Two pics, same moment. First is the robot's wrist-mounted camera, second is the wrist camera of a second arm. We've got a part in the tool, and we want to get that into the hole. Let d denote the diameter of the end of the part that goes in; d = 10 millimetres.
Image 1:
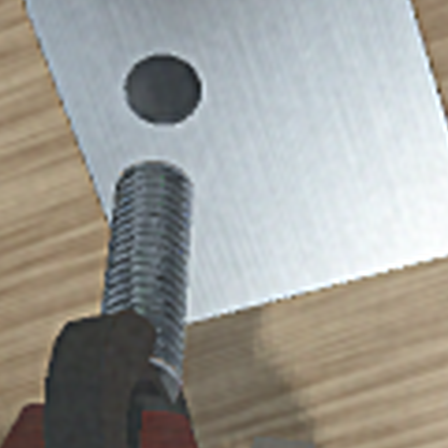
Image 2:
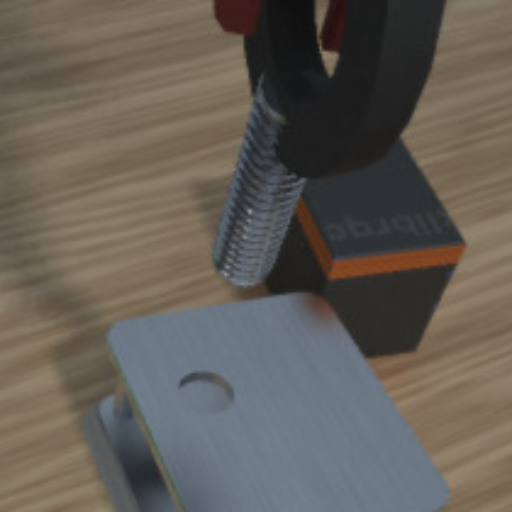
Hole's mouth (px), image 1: (163, 90)
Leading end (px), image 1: (154, 187)
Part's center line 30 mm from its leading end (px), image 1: (137, 379)
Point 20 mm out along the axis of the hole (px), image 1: (157, 153)
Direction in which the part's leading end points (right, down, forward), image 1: [0.07, -0.61, 0.79]
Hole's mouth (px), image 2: (206, 392)
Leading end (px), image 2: (241, 260)
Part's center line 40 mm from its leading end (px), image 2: (324, 14)
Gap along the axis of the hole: 29 mm
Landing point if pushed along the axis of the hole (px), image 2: (206, 392)
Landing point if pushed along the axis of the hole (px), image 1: (163, 90)
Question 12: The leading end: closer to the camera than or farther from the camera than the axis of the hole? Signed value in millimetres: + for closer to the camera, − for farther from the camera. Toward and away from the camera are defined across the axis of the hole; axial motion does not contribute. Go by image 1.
0
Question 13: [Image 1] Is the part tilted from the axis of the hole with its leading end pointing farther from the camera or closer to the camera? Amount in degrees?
Closer, 17°
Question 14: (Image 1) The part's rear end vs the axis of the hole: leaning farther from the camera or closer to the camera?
Farther
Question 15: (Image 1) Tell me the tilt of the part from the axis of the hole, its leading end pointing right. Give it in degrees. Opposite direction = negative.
0
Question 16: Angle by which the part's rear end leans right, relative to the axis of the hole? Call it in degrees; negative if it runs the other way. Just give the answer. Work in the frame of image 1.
0
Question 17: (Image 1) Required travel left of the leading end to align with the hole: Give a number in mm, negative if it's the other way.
0
